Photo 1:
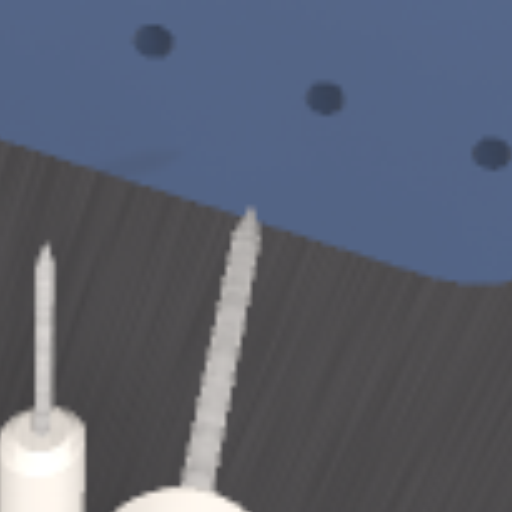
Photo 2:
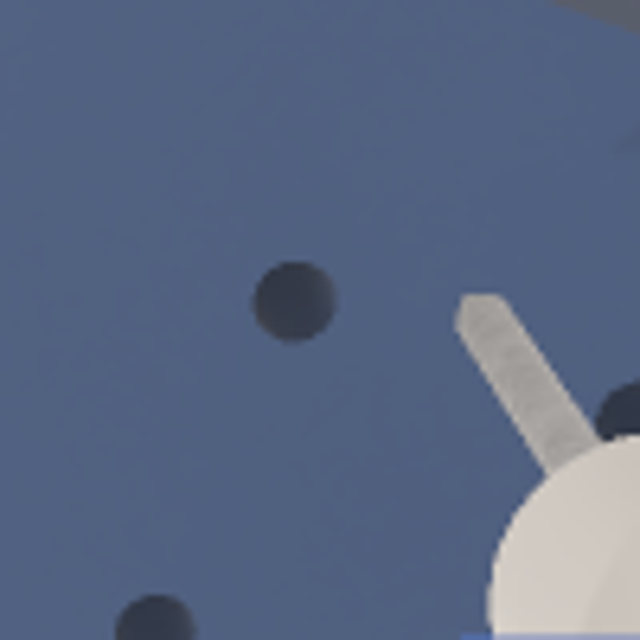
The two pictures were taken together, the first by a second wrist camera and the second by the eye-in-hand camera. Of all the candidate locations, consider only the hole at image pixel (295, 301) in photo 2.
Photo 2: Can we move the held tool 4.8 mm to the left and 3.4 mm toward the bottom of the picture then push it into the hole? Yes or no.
No. Swing the held tool's back end 2° to the right, pivoting on its tip. Then make that move, and slide it straight in.

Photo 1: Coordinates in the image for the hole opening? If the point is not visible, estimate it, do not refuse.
(324, 98)

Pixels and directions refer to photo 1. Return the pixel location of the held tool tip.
(252, 209)

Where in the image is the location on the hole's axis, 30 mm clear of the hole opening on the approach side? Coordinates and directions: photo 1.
(270, 356)

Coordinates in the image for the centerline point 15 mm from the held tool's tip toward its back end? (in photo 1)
(225, 343)

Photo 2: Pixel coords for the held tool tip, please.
(468, 296)

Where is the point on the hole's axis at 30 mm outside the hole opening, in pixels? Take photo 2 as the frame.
(449, 539)

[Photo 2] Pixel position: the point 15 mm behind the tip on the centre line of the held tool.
(546, 415)

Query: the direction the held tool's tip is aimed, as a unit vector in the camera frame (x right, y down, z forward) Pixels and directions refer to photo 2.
[0.02, -0.25, 0.97]

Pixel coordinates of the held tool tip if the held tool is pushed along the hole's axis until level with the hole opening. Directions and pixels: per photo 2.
(411, 225)

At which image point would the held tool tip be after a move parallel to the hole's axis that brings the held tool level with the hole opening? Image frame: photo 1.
(272, 126)
